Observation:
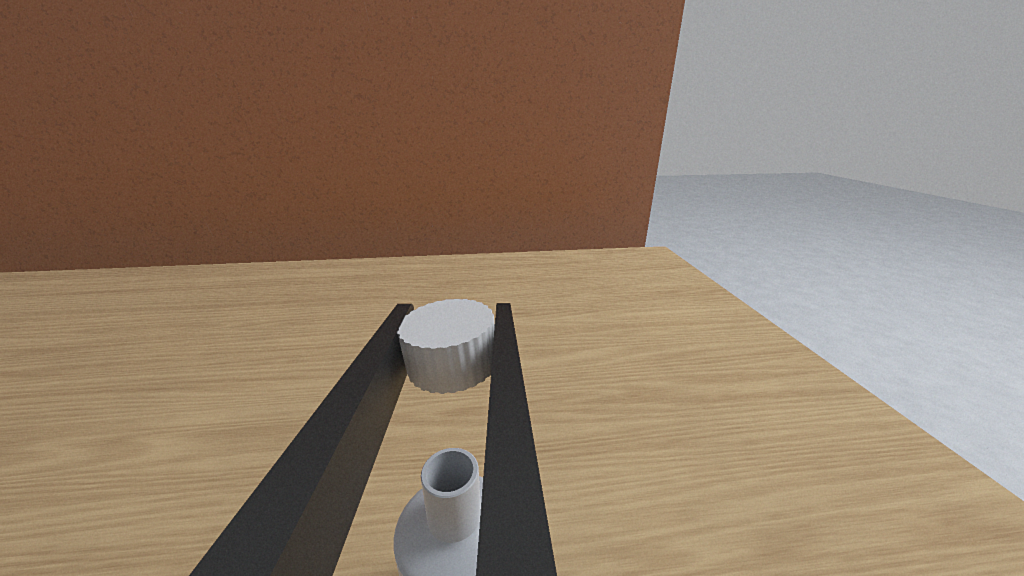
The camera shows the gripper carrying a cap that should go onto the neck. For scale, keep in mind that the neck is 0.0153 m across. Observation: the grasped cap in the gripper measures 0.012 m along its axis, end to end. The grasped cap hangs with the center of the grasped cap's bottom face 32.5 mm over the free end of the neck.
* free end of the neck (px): (449, 470)
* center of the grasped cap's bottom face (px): (453, 362)
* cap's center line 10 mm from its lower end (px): (447, 327)
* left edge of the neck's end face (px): (420, 475)
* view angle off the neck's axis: 38.9°
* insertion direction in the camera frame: [0.00, 0.90, 0.44]
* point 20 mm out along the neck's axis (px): (443, 414)
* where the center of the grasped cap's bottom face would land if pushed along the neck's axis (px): (461, 458)

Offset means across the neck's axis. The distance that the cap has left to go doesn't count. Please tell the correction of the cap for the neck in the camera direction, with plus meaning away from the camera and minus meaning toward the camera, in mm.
-3 mm

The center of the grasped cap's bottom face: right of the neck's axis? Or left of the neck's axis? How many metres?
0.003 m right

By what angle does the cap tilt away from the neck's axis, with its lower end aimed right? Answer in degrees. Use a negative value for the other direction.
3.8

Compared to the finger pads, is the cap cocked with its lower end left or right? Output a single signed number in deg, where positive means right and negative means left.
3.9
